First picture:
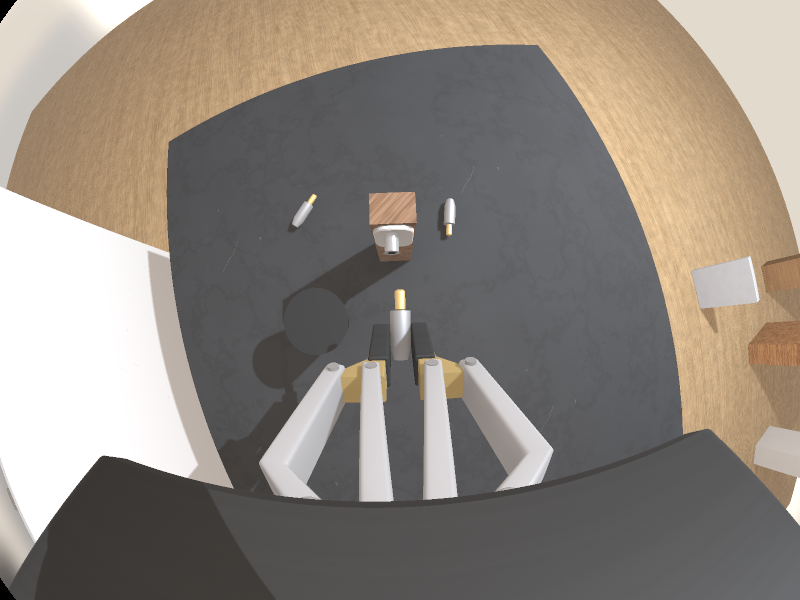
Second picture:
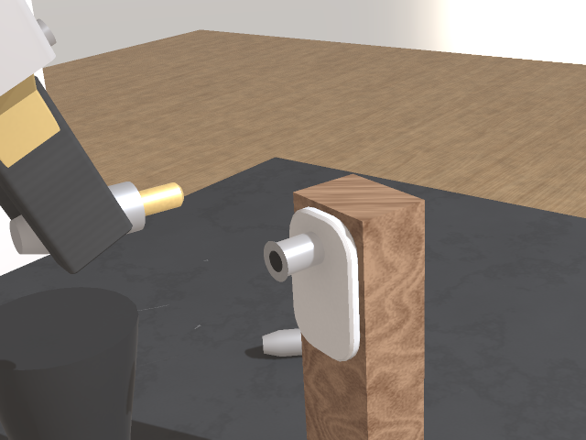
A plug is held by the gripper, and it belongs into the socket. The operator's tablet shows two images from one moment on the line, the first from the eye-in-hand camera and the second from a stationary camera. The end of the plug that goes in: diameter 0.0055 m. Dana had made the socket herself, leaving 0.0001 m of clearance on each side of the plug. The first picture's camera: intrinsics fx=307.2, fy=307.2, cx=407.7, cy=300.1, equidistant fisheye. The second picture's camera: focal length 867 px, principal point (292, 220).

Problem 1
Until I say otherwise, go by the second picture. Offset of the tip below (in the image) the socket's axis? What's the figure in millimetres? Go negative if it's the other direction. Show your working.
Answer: Tip at (179, 193), socket at (275, 261)
Gap along the axis ≈ 26.7 mm
Pushed straight in, it lands at (278, 165)
Its miss has a component of 90.3 px up in the image
Scale that way ≈ 4.12 px/mm
Offset = 90.3 / 4.12 = 21.9 mm
So: -21.9

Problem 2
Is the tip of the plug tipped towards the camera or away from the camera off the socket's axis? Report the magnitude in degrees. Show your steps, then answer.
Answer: Tip at (179, 193)
30 mm back along its center line: (47, 229)
If it were straight, that would be at (48, 230)
The difference has a component of 0.9 px away from the camera
At about 1.53 px/mm, that's 0.9 / 1.53 = 0.6 mm
Its back end leans asin(0.6 / 30) = 1° that way, so its tip points towards the camera
So: towards, 1°

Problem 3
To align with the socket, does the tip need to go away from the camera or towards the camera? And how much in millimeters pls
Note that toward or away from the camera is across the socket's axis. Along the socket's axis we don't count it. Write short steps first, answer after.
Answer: The second picture: tip at (179, 193), socket at (275, 261)
The first picture: tip at (399, 289), socket at (391, 252)
Let g be the gap along the axis, d the offset away from the second picture's camera, and s the offset downward in the second picture
s ≈ -21.9 mm
In the second picture it looks 15.0 mm out along the axis: 0.86 g + 0.5 d + 0.03 s = 15.0
In the first picture it looks 3.5 mm across the axis (right is positive): -0.89 d + 0.45 s = 3.5
Solving: g = 26.9 mm, d = -15.0 mm
So: away, 15.0 mm
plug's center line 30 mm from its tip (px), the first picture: (400, 347)
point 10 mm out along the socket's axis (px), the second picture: (242, 273)
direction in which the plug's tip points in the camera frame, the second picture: [0.82, -0.25, 0.52]
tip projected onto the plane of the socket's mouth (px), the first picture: (398, 240)

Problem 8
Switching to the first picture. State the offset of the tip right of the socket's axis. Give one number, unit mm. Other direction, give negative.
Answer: +3.7

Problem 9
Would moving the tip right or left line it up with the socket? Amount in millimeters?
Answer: left, 3.7 mm
